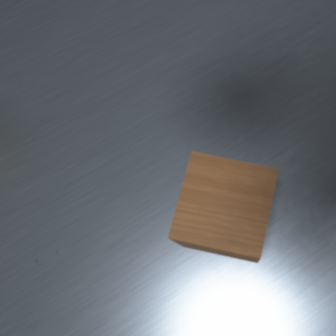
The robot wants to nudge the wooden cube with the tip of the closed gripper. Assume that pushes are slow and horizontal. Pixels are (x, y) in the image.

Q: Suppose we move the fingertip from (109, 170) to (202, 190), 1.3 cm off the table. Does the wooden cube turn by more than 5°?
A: Yes
